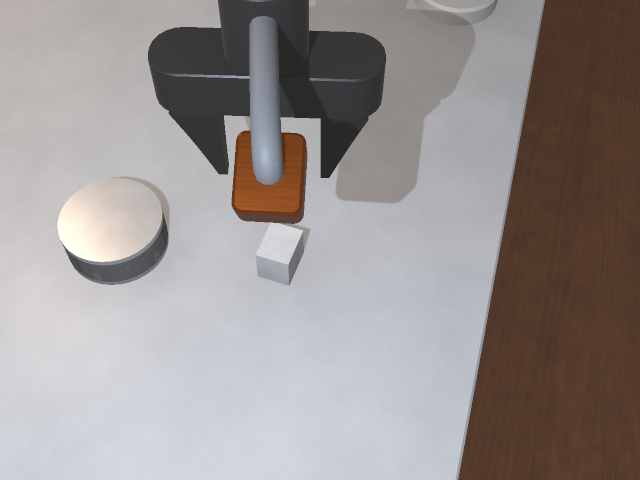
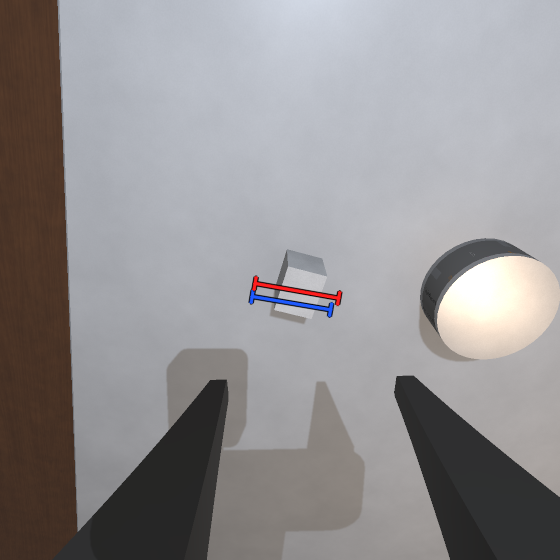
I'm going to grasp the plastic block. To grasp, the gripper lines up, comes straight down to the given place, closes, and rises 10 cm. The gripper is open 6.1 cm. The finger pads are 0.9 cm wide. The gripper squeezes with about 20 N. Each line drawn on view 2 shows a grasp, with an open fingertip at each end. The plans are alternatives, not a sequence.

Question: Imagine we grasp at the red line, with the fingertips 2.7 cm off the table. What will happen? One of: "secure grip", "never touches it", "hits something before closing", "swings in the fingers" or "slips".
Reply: secure grip

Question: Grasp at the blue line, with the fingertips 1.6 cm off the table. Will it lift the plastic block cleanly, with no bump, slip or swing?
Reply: Yes
